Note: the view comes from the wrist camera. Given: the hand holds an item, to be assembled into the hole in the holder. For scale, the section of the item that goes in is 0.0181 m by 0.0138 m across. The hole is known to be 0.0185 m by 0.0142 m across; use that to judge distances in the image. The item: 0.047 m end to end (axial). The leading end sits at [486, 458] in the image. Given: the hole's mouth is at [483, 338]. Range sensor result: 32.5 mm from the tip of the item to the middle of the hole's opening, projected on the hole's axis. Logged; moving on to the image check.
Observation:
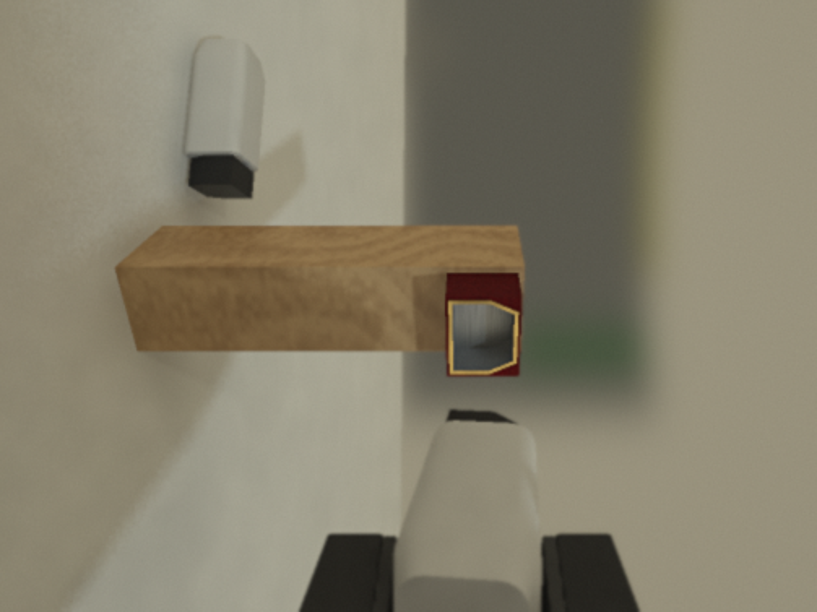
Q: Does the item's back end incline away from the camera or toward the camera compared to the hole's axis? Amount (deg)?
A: toward, 20°
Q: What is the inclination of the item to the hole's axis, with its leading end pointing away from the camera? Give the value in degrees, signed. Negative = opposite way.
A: 20
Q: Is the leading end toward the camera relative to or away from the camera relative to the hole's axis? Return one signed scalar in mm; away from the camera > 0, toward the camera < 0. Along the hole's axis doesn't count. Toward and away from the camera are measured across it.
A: 4
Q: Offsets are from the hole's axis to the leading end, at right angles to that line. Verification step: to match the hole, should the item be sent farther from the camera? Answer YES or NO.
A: NO
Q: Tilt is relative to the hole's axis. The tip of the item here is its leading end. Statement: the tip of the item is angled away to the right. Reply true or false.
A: true
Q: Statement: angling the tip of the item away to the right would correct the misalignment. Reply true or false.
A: false
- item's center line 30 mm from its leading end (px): [473, 559]
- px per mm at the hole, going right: 4.3
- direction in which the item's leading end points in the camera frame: [0.09, -0.07, 0.99]
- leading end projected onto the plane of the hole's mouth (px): [482, 352]
